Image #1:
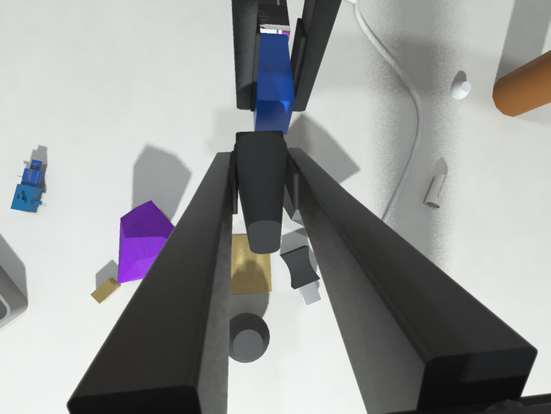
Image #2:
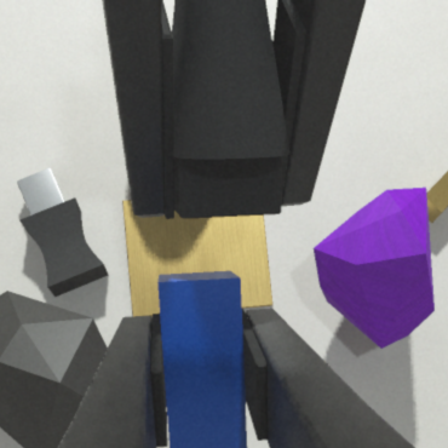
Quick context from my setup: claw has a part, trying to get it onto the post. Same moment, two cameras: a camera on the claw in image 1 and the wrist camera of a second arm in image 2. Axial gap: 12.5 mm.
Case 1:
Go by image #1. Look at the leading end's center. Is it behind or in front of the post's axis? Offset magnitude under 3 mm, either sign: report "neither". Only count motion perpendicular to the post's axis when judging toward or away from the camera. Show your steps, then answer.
Image #1: leading end at (259, 153), post at (273, 118)
Image #2: leading end at (220, 208), post at (196, 276)
Let g be the gap along the axis, d the offset away from image #1's camera, and s the offset to the right in image #1
s ≈ -6.8 mm
In image #1 it looks 13.7 mm out along the axis: 0.77 g + 0.64 d + 0.02 s = 13.7
In image #2 it looks 13.0 mm out along the axis: 1.0 g + 0.06 d - 0.01 s = 13.0
Solving: g = 12.5 mm, d = 6.5 mm
Answer: Behind
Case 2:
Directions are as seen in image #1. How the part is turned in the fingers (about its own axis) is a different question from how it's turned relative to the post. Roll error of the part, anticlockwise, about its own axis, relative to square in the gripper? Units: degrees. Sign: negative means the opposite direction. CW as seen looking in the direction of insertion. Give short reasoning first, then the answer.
Across its leading end, its midline runs from (237, 153) to (282, 152)
Square in the fingers, that would run from (237, 153) to (282, 152)
So it's rolled about 0°
Answer: 0
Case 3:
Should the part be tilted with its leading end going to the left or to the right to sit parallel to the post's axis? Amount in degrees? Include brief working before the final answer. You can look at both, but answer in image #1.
Leading end at (259, 153)
30 mm back along its center line: (263, 211)
If it were straight, that would be at (263, 217)
The difference has a component of 0.4 px to the right
At about 2.58 px/mm, that's 0.4 / 2.58 = 0.2 mm
Its rear end leans asin(0.2 / 30) = 0° that way
Answer: 0 degrees
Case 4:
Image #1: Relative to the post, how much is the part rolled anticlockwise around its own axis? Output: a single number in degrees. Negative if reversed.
+6
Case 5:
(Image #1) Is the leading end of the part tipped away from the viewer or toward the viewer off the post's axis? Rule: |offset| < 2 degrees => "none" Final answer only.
Away
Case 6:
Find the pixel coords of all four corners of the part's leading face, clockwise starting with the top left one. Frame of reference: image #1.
(235, 131), (283, 129), (281, 171), (239, 173)
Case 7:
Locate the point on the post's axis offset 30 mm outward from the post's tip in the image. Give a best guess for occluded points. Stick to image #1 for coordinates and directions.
(278, 179)
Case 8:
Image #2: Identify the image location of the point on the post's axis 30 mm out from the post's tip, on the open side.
(187, 108)
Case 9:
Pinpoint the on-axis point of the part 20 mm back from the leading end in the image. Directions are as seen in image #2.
(218, 97)
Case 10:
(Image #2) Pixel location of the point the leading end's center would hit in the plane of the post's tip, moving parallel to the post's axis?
(223, 272)
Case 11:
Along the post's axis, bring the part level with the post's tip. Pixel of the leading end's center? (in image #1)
(258, 129)
